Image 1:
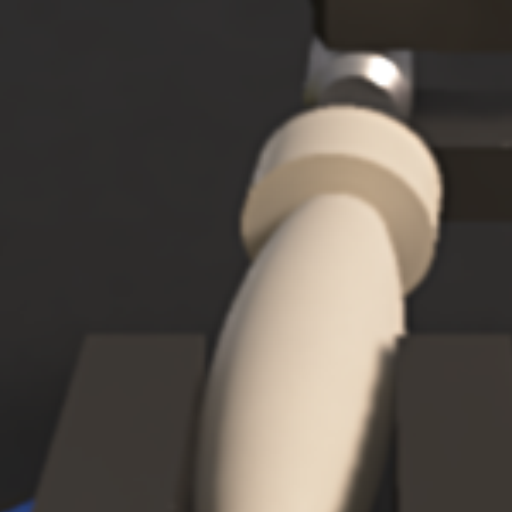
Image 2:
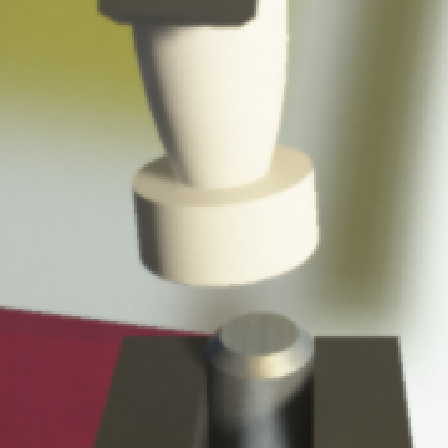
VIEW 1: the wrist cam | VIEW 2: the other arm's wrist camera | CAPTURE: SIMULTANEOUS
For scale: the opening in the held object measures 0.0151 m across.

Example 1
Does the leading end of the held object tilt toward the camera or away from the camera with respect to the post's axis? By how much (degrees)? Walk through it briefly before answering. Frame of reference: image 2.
If it were straight, the held object would be seen about 62° from end-on
It's seen about 66° from end-on
Its tail end leans 66 - 62 = 4° away from the camera, so its leading end points toward the camera
So: 4 degrees toward
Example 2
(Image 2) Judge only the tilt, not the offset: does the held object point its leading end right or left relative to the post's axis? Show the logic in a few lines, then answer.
Leading end at [229, 246]
20 mm back along its center line: [216, 101]
If it were straight, that would be at [225, 104]
The difference has a component of 9.7 px left
At about 7.84 px/mm, that's 9.7 / 7.84 = 1.2 mm
Its tail end leans asin(1.2 / 20) = 3° that way, so its leading end points right
So: Right
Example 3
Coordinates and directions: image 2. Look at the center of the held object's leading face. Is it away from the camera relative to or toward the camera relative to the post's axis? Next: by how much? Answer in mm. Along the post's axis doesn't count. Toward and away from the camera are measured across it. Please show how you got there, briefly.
Image 2: leading end at [229, 246], post at [259, 333]
Image 1: leading end at [348, 185], post at [356, 110]
Let g be the gap along the axis, d the offset away from image 2's camera, and s the offset to the right in image 2
s ≈ -3.9 mm
In image 2 it looks 11.1 mm out along the axis: 0.84 g + 0.54 d + 0.01 s = 11.1
In image 1 it looks 0.0 mm across the axis (right is positive): -0.99 d - 0.16 s = 0.0
Solving: g = 12.9 mm, d = 0.6 mm
So: 0.6 mm away
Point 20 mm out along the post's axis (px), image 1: [348, 188]
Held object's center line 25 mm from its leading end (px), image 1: [320, 313]
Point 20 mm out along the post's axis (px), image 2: [257, 197]
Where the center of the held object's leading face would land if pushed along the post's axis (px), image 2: [230, 331]
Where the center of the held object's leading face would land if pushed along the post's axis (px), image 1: [353, 135]
